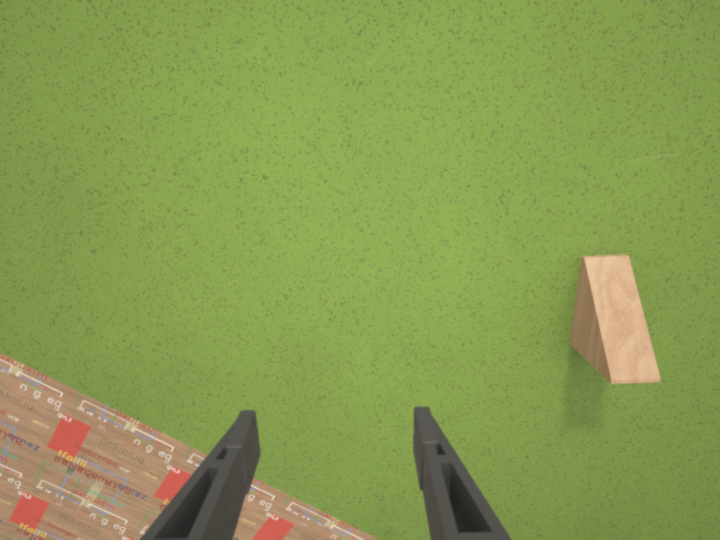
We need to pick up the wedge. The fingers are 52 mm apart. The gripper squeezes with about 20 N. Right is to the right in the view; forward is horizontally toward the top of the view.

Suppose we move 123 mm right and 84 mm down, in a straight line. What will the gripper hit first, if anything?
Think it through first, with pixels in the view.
Path of the gripper's tip: (335, 430) to (576, 321)
Height above the table: 97 mm to 13 mm
After 119 mm, a finger hits the wedge at (606, 352).
Answer: The wedge

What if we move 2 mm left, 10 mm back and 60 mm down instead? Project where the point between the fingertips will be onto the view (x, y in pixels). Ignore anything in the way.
(338, 362)

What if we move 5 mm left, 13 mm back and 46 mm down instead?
(330, 383)
